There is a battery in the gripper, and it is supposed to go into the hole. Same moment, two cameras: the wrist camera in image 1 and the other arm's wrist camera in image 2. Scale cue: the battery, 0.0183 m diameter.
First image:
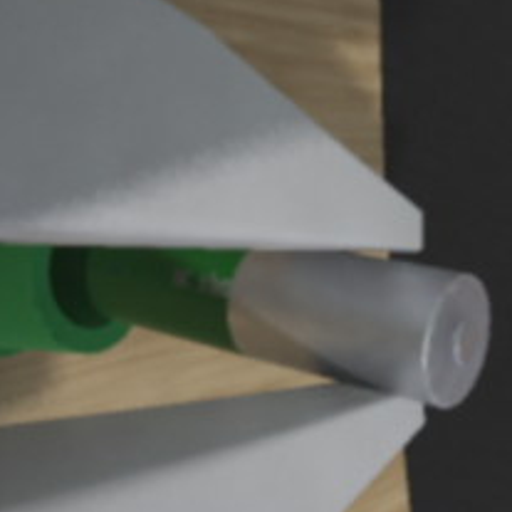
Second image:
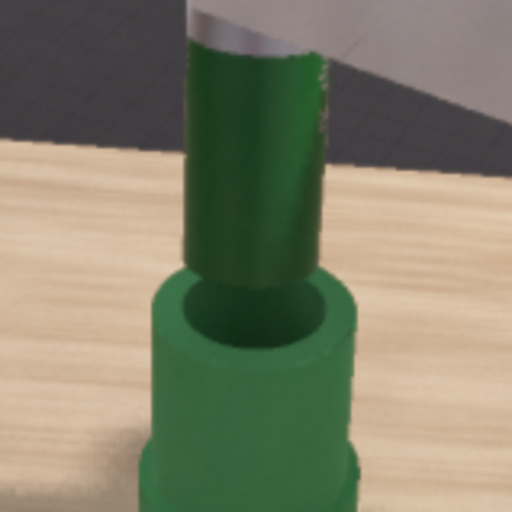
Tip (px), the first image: (124, 265)
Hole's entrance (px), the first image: (92, 271)
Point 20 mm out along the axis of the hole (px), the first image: (171, 271)
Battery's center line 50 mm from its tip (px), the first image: (367, 321)
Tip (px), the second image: (251, 261)
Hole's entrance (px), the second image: (254, 306)
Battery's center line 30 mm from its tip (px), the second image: (259, 46)
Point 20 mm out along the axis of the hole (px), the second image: (258, 181)
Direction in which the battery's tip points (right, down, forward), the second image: [-0.08, 0.90, 0.42]
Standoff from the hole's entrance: 8.0 mm
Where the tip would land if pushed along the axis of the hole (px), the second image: (249, 309)
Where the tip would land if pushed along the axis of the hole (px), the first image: (94, 265)
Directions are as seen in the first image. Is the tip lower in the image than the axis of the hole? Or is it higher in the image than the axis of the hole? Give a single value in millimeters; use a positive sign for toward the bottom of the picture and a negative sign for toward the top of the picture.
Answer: -0.9
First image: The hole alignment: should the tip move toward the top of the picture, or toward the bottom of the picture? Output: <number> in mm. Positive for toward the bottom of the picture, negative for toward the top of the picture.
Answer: 0.9
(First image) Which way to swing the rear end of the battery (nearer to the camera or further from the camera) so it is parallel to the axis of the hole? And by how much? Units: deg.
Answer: Nearer, 1 degree
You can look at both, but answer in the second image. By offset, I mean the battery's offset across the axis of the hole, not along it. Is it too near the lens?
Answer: Yes
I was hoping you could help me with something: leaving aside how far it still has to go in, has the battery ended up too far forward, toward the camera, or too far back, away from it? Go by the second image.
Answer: forward
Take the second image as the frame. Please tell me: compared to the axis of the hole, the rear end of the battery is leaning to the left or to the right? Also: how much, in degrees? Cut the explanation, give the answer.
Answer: 0 degrees
